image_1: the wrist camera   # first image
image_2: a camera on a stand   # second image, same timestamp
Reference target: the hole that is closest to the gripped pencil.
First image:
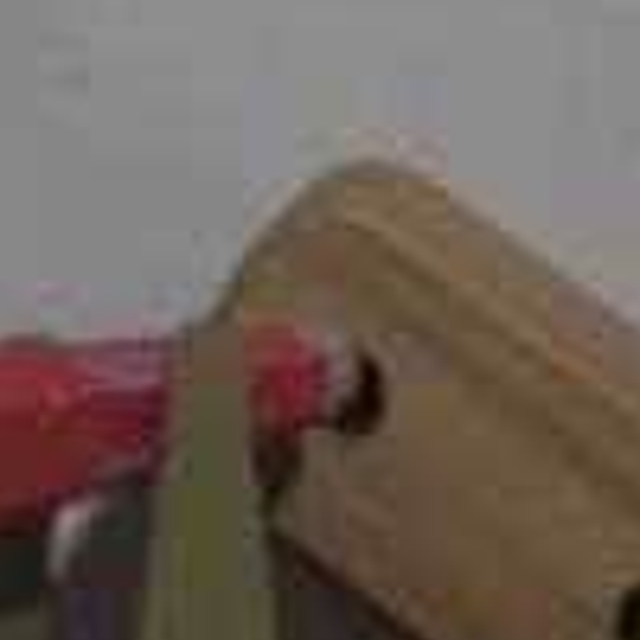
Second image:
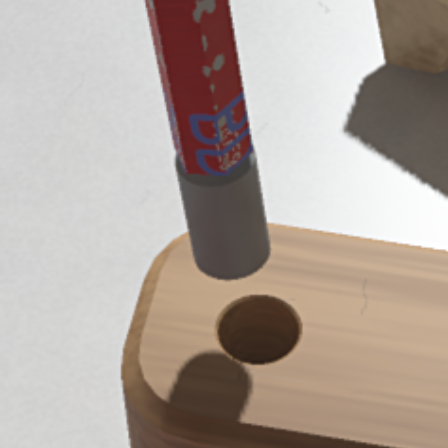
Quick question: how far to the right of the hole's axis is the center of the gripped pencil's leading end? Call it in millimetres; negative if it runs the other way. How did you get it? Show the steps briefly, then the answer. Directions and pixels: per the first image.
Leading end at (314, 373), hole at (336, 397)
Gap along the axis ≈ 8.1 mm
Pushed straight in, it lands at (322, 359)
Its miss has a component of 14.2 px left
Scale that way ≈ 12.06 px/mm
Offset = 14.2 / 12.06 = 1.2 mm
Final answer: -1.2

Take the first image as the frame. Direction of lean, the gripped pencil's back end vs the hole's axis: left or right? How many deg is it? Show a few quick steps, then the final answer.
Leading end at (314, 373)
50 mm back along its center line: (208, 396)
If it were straight, that would be at (249, 494)
The difference has a component of 44.6 px left
At about 16.19 px/mm, that's 44.6 / 16.19 = 2.8 mm
Its back end leans asin(2.8 / 50) = 3° that way, so its leading end points right
Final answer: 3 deg left

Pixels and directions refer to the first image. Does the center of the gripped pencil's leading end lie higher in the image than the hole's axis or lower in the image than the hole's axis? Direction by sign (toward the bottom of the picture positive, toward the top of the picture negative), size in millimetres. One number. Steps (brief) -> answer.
Leading end at (314, 373), hole at (336, 397)
Gap along the axis ≈ 8.1 mm
Pushed straight in, it lands at (322, 359)
Its miss has a component of 38.0 px toward the top of the picture
Scale that way ≈ 13.11 px/mm
Offset = 38.0 / 13.11 = 2.9 mm
Final answer: -2.9

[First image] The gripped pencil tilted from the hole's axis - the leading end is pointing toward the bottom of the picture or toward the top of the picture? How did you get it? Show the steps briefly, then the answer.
Leading end at (314, 373)
50 mm back along its center line: (208, 396)
If it were straight, that would be at (249, 494)
The difference has a component of 97.0 px toward the top of the picture
At about 17.74 px/mm, that's 97.0 / 17.74 = 5.5 mm
Its back end leans asin(5.5 / 50) = 6° that way, so its leading end points toward the bottom of the picture
Final answer: down

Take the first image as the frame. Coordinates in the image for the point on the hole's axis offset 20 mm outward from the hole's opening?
(317, 439)

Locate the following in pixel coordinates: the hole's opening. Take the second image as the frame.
(258, 329)

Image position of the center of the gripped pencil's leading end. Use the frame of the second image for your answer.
(233, 258)

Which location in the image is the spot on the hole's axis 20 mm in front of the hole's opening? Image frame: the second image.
(253, 195)

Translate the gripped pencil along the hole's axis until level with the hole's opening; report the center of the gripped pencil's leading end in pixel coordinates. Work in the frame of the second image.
(236, 311)

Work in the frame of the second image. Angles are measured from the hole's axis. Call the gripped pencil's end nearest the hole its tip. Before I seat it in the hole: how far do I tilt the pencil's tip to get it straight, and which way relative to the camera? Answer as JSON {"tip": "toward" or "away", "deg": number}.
{"tip": "away", "deg": 5}

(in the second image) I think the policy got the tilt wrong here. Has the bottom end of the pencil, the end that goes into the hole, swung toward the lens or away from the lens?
toward
